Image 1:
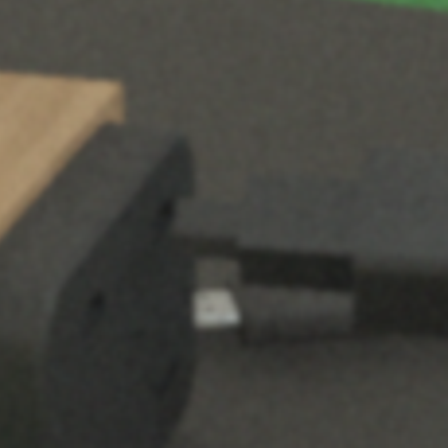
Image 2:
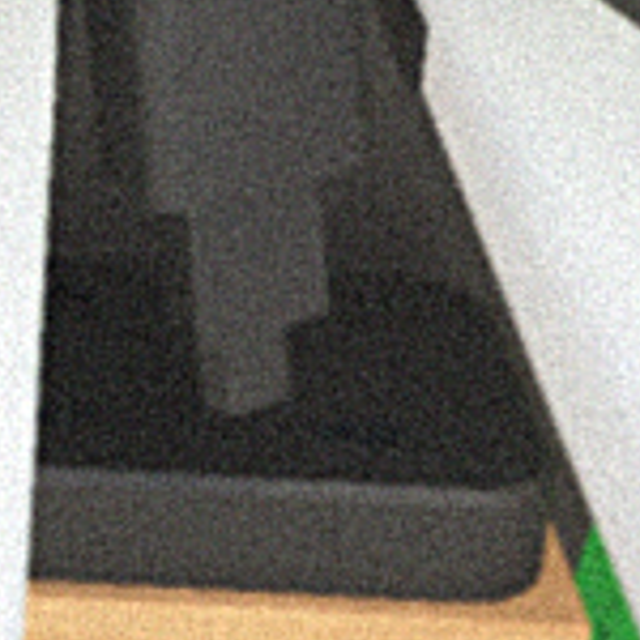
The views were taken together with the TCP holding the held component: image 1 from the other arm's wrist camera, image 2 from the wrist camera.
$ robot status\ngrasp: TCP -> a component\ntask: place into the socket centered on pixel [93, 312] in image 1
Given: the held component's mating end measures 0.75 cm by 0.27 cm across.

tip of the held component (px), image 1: [177, 223]
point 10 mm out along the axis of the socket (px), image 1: [182, 323]
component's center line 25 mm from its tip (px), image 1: [408, 240]
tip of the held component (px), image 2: [253, 400]
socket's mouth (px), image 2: [358, 432]
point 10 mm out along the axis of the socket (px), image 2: [369, 323]
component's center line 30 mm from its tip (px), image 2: [223, 35]
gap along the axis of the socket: 6.6 mm
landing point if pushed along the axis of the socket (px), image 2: [247, 475]
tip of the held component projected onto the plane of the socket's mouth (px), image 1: [119, 216]
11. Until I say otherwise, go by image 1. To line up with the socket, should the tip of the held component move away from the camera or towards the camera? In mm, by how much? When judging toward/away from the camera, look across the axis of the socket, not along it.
towards, 5.6 mm
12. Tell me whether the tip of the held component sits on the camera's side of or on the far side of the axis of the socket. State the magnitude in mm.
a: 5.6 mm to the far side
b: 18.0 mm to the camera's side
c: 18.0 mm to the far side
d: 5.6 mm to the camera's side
a
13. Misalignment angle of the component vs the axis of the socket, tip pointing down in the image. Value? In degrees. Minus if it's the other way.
1.8
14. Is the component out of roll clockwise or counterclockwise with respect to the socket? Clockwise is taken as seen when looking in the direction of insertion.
counterclockwise
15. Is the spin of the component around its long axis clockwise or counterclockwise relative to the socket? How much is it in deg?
counterclockwise, 23.8 deg
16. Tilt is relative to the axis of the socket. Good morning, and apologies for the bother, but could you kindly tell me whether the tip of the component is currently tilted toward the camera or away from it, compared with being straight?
Toward
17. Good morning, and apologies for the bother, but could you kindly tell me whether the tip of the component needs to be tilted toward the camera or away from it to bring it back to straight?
Away
